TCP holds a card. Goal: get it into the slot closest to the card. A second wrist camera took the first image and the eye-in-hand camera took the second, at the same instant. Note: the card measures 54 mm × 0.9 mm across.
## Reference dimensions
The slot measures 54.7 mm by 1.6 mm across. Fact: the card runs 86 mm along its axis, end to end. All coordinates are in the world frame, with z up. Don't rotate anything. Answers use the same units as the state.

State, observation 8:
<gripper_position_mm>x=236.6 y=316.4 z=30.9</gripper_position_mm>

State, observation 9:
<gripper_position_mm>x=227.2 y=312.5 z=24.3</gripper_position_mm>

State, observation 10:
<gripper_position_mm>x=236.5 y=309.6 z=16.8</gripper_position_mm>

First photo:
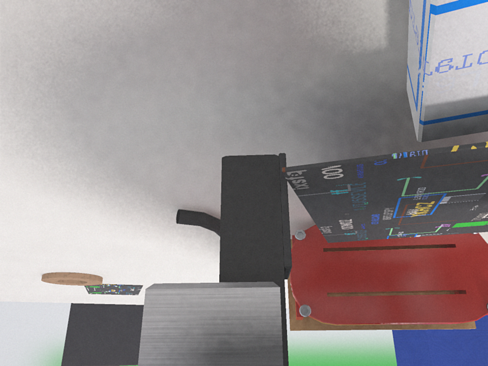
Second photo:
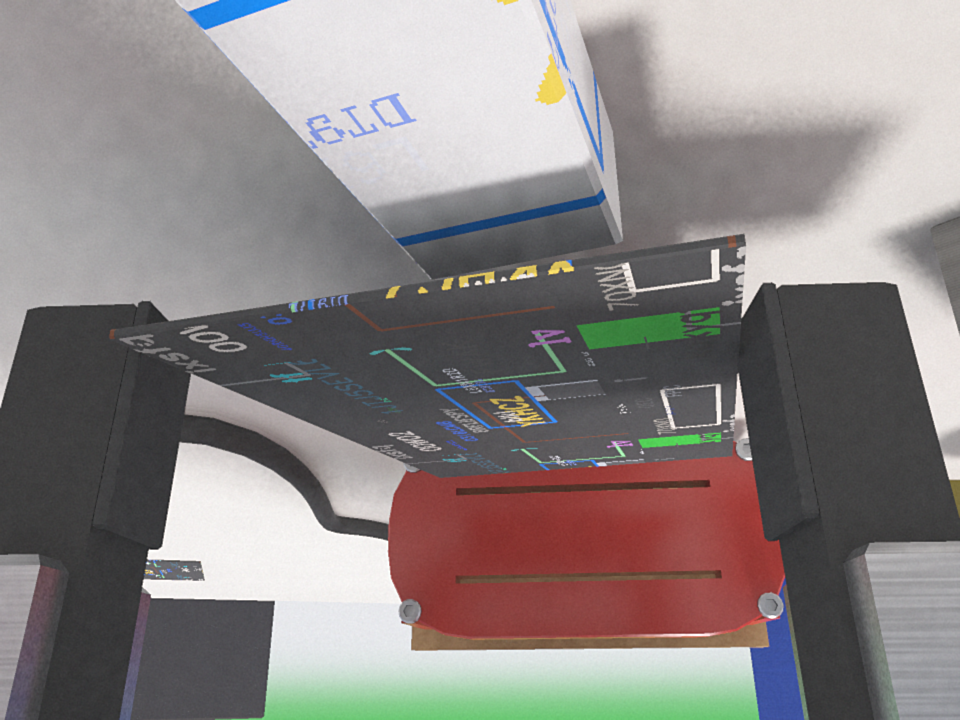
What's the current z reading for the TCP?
16.8
